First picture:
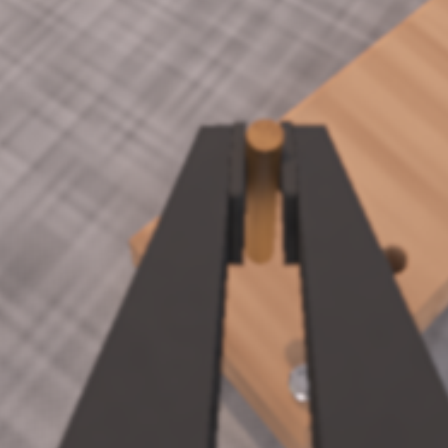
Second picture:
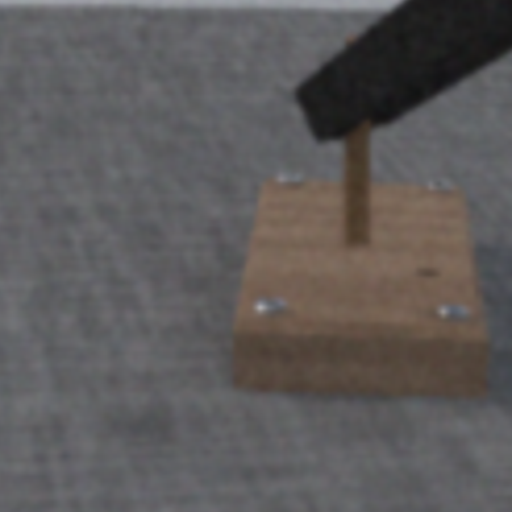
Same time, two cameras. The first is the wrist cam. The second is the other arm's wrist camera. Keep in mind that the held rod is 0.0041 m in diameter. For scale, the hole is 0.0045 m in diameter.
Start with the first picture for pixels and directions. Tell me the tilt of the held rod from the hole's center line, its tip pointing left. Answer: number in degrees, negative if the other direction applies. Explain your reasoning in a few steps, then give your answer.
Tip at (259, 250)
30 mm back along its center line: (264, 142)
If it were straight, that would be at (268, 144)
The difference has a component of 4.3 px left
At about 8.62 px/mm, that's 4.3 / 8.62 = 0.5 mm
Its top leans asin(0.5 / 30) = 1° that way, so its tip points right
Answer: -1
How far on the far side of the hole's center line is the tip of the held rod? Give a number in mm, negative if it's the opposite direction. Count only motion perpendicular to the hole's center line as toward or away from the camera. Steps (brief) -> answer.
The first picture: tip at (259, 250), hole at (394, 259)
The second picture: tip at (356, 242), hole at (427, 272)
Let g be the gap along the axis, d the offset away from the first picture's camera, and s the offset to the right in the first picture
s ≈ -19.4 mm
In the first picture it looks -6.7 mm out along the axis: 0.42 g + 0.9 d + 0.15 s = -6.7
In the second picture it looks 4.1 mm out along the axis: 0.95 g + 0.26 d + 0.17 s = 4.1
Solving: g = 10.2 mm, d = -9.0 mm
Answer: -9.0
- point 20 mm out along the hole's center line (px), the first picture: (416, 200)
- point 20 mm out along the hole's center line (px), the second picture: (432, 156)
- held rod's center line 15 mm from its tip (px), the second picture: (357, 148)
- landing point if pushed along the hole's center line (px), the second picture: (354, 304)
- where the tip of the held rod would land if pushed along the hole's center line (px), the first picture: (257, 278)
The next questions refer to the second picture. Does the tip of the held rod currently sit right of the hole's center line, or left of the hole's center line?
left
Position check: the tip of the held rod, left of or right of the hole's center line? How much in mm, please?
left, 11.6 mm
